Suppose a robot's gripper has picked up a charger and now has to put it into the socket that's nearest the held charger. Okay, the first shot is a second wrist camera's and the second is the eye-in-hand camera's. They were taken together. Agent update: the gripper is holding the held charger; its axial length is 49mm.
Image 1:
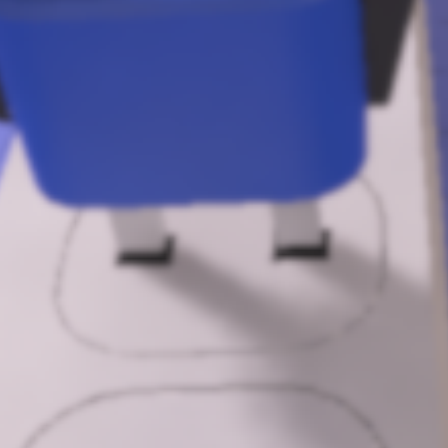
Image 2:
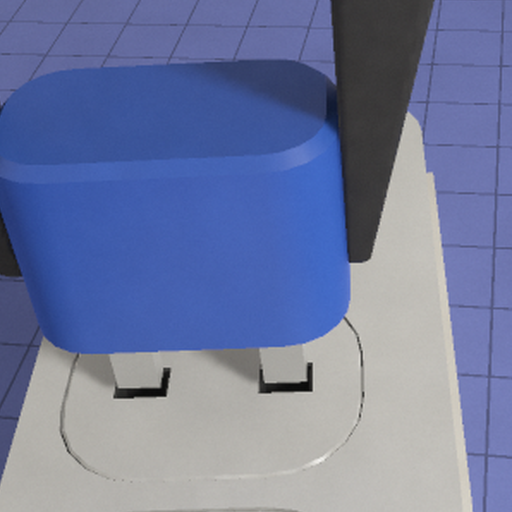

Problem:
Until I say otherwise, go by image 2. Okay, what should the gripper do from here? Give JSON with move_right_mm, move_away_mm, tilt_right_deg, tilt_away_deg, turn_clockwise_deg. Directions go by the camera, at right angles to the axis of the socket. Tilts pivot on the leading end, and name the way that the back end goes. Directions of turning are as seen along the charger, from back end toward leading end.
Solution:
{"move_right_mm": -0.1, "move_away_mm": 0.5, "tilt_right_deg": 0, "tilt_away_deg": 0, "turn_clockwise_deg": 0}

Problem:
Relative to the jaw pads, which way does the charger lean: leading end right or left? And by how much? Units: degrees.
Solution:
0°

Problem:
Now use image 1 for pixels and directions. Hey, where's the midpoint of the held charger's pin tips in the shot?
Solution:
[221, 239]

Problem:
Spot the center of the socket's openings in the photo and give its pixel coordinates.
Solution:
[223, 247]

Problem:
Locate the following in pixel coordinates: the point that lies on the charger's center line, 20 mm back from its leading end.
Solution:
[201, 132]

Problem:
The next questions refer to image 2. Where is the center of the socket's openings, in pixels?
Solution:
[214, 380]

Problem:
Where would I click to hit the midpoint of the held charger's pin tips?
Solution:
[213, 377]

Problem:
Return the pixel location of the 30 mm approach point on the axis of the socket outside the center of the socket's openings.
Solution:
[184, 231]

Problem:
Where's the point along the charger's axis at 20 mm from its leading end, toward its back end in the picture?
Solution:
[195, 280]

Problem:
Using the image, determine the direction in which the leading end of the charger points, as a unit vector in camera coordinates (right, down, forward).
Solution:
[0.06, 0.77, 0.64]

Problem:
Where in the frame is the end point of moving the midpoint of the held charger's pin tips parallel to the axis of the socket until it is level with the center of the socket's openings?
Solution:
[214, 382]

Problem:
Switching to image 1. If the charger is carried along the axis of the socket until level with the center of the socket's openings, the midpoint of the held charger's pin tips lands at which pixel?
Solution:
[222, 245]
